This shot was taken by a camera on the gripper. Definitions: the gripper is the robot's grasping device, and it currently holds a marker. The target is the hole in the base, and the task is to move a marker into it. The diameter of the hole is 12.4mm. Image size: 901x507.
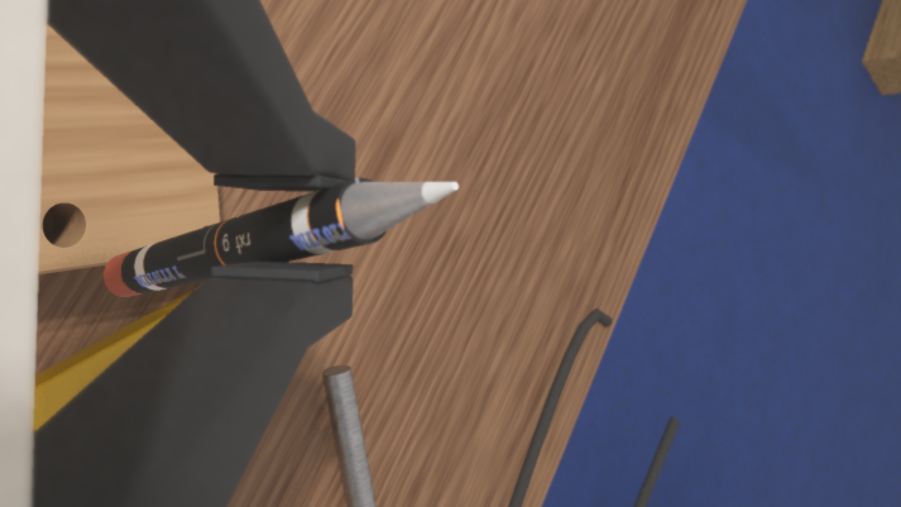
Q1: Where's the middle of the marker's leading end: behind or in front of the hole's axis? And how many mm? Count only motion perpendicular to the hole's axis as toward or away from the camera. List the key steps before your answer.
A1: Leading end at (122, 276), hole at (64, 225)
Gap along the axis ≈ 24.1 mm
Pushed straight in, it lands at (87, 270)
Its miss has a component of 28.9 px away from the viewer
Scale that way ≈ 3.45 px/mm
Offset = 28.9 / 3.45 = 8.4 mm
So: 8.4 mm behind

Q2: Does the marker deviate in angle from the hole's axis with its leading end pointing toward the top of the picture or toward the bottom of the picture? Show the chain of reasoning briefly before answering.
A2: Leading end at (122, 276)
50 mm back along its center line: (212, 251)
If it were straight, that would be at (218, 291)
The difference has a component of 38.6 px toward the top of the picture
At about 4.71 px/mm, that's 38.6 / 4.71 = 8.2 mm
Its tail end leans asin(8.2 / 50) = 9° that way, so its leading end points toward the bottom of the picture
So: down

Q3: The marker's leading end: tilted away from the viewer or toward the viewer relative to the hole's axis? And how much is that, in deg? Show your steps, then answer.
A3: Leading end at (122, 276)
50 mm back along its center line: (212, 251)
If it were straight, that would be at (218, 291)
The difference has a component of 8.7 px toward the viewer
At about 4.09 px/mm, that's 8.7 / 4.09 = 2.1 mm
Its tail end leans asin(2.1 / 50) = 2° that way, so its leading end points away from the viewer
So: 2° away
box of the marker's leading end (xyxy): [105, 258, 139, 293]
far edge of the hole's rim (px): (85, 227)
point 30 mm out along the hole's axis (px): (107, 227)
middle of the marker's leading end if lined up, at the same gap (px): (98, 226)
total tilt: 10°
